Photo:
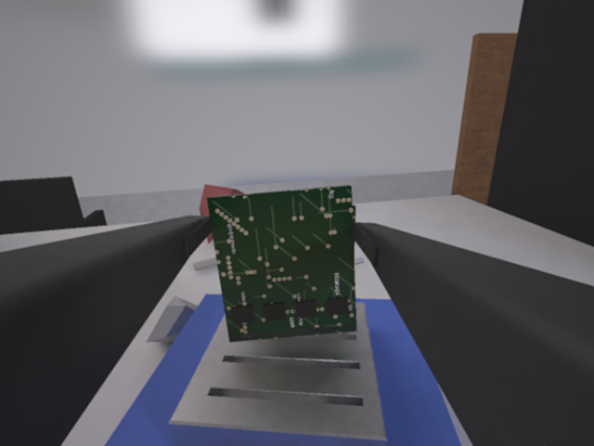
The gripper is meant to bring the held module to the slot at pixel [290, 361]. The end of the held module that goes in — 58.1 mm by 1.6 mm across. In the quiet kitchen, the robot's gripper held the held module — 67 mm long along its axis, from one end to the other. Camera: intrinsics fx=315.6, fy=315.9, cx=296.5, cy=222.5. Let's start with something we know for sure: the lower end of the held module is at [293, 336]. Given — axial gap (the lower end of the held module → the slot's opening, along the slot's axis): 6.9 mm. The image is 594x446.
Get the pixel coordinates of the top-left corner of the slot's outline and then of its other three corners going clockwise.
[225, 355], [359, 362], [360, 368], [222, 361]
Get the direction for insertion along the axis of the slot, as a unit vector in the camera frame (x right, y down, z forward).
[0.03, 0.94, 0.34]
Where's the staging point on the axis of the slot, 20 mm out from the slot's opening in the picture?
[288, 323]
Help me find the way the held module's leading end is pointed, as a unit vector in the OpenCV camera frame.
[0.08, 0.96, 0.26]
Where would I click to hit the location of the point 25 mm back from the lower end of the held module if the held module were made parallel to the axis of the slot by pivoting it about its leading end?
[291, 288]
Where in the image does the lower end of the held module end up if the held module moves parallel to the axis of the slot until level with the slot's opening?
[293, 348]
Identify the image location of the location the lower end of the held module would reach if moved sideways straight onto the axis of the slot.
[289, 349]
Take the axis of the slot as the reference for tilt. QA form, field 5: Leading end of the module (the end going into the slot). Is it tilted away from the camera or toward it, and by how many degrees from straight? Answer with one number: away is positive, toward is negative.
-5°
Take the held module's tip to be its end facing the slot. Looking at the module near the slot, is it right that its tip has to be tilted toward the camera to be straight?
No
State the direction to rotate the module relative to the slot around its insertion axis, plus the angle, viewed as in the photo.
clockwise, 8°
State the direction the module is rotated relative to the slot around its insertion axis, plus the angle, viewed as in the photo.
counterclockwise, 8°
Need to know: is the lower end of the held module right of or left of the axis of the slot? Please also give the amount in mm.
2 mm right
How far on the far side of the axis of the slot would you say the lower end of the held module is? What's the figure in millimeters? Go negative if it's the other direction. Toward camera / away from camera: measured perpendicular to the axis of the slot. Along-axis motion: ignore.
8
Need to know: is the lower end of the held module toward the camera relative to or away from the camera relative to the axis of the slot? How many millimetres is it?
8 mm away
